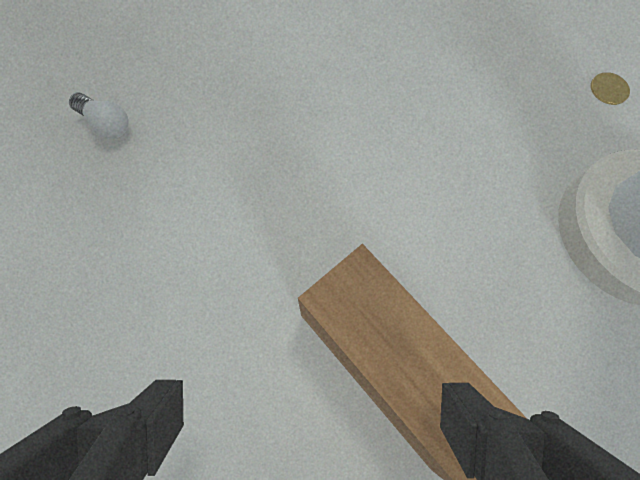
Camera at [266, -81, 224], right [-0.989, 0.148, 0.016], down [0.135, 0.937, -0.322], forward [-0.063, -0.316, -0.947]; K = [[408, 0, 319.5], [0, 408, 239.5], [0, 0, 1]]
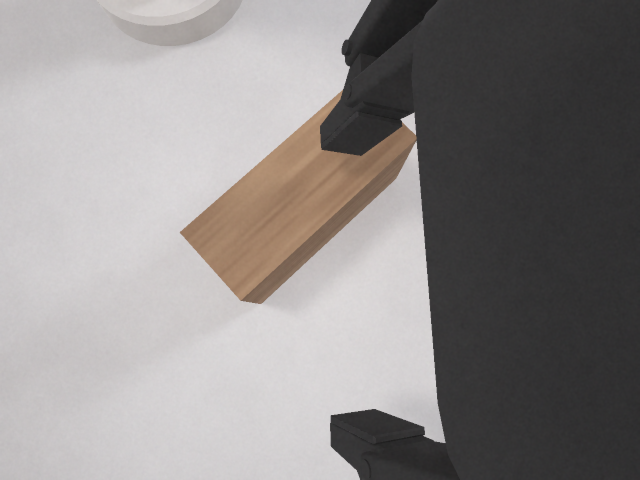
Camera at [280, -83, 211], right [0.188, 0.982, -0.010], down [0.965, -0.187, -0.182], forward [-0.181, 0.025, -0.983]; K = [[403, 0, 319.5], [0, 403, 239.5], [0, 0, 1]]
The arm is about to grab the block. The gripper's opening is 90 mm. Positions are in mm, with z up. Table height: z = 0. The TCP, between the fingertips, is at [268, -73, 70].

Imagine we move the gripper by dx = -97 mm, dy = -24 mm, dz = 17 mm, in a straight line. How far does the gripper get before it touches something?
All the way
